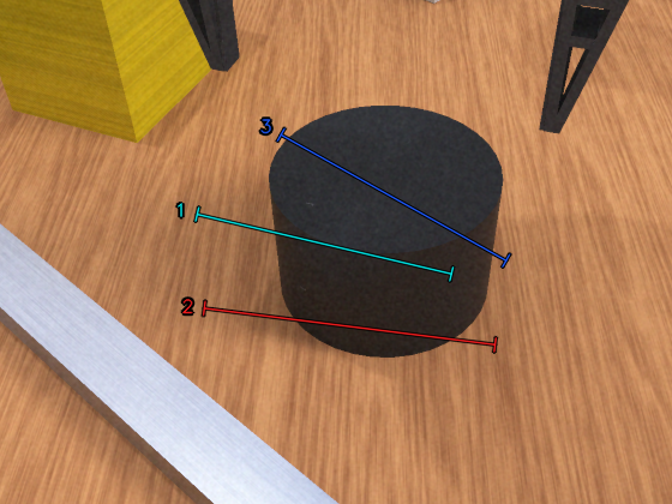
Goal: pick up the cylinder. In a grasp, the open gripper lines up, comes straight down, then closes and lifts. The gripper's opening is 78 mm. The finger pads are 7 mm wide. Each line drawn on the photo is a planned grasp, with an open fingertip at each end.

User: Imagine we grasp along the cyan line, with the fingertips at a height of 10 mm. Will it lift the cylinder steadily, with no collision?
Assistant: No.
